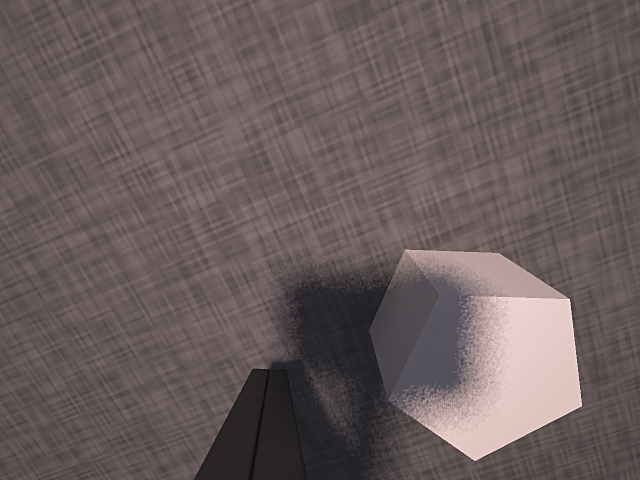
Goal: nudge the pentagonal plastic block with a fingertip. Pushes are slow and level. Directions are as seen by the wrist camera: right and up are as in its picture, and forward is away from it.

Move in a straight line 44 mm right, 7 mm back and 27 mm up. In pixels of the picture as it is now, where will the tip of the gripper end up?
(468, 277)

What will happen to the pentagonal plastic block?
It slides, and turns clockwise by about 35° (seen from above).
